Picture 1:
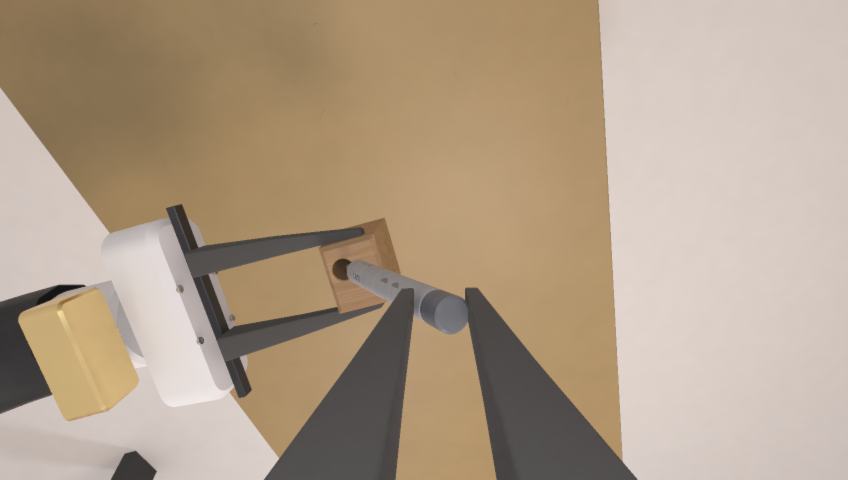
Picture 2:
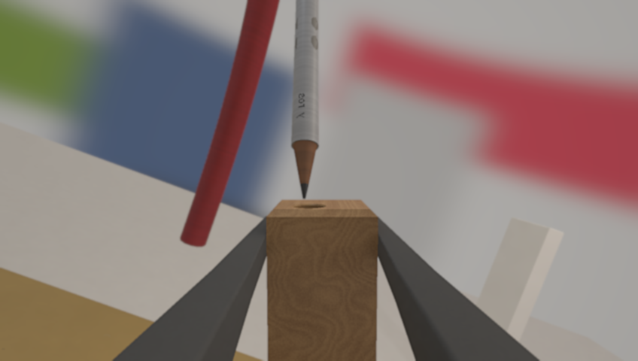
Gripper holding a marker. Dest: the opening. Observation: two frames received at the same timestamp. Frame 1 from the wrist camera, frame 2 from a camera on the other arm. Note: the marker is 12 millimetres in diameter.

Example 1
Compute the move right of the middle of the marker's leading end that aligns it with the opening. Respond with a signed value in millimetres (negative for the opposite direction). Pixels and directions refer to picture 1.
-2.6
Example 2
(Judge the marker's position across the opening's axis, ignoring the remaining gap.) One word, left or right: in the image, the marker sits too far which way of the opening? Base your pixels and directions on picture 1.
right
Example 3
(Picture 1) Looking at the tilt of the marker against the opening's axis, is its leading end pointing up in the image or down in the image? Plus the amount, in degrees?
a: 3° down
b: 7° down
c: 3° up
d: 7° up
b
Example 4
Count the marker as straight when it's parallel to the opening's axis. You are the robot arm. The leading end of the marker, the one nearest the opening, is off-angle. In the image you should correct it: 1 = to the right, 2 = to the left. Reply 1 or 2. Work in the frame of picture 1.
1
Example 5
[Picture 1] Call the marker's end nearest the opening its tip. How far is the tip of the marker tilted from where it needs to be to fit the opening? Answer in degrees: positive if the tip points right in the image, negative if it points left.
-25°
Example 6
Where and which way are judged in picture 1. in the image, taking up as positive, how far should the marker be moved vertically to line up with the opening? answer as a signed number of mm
-2.8 mm
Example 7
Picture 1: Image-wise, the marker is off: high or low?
High
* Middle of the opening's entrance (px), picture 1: (343, 269)
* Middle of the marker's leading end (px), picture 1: (346, 266)
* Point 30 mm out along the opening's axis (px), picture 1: (331, 285)
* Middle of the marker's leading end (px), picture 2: (304, 198)
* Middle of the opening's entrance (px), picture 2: (308, 205)
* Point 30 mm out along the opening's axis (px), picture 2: (308, 129)
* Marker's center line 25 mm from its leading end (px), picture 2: (305, 144)
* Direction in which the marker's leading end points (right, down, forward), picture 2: [0.00, 0.92, -0.38]
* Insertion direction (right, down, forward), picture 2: [0.00, 1.00, 0.07]
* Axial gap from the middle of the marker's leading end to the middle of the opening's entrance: 2.6 mm
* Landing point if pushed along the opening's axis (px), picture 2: (304, 204)
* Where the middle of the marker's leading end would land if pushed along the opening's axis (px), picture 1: (347, 264)
